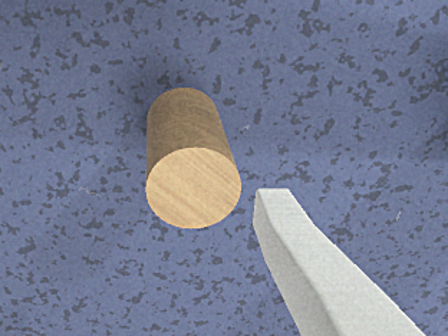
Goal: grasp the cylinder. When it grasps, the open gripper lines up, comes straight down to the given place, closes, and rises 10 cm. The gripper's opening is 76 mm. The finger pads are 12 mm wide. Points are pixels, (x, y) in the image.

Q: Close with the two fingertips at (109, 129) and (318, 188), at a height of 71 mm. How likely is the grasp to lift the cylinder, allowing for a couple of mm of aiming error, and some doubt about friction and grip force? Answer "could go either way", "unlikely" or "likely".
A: unlikely
